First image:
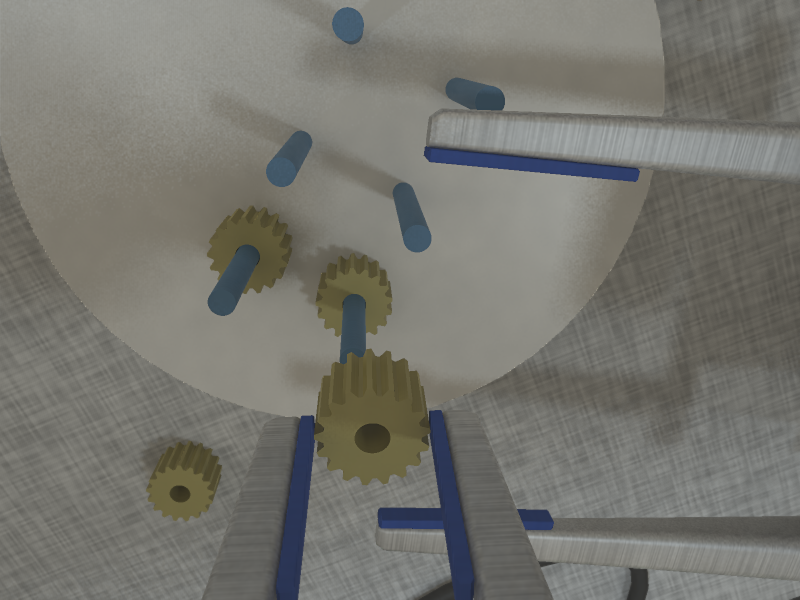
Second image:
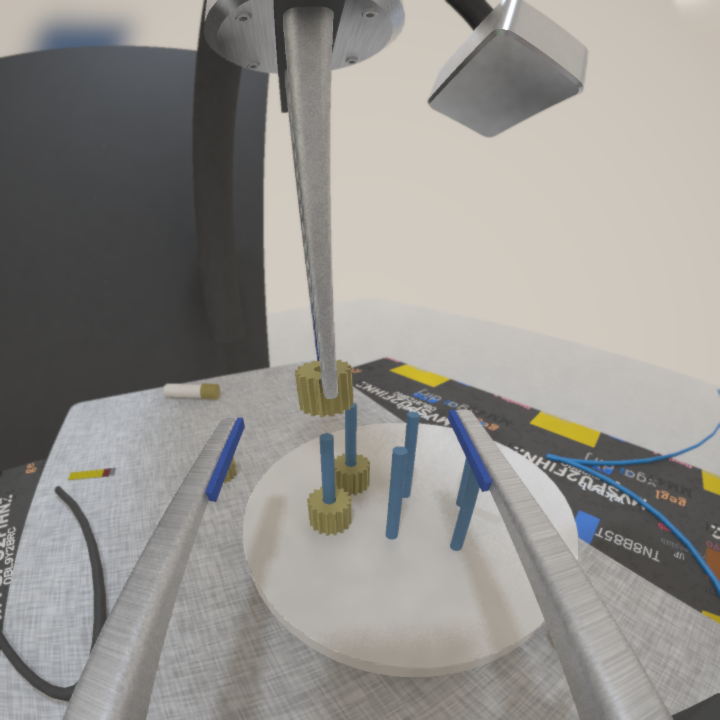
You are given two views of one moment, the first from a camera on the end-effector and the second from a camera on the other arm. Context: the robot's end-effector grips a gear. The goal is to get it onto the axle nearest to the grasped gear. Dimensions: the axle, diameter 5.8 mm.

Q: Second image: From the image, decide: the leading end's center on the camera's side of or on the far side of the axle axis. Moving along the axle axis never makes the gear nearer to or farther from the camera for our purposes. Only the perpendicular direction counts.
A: camera's side

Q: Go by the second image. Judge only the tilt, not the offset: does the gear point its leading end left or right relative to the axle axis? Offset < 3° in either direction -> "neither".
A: right
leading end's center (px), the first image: (371, 395)
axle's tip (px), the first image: (353, 360)
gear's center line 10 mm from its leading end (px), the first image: (372, 425)
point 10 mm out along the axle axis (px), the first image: (352, 381)
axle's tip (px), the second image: (326, 436)
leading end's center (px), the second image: (326, 404)
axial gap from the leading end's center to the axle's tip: 16.7 mm
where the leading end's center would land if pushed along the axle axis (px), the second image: (327, 441)
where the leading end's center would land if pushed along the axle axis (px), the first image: (370, 358)
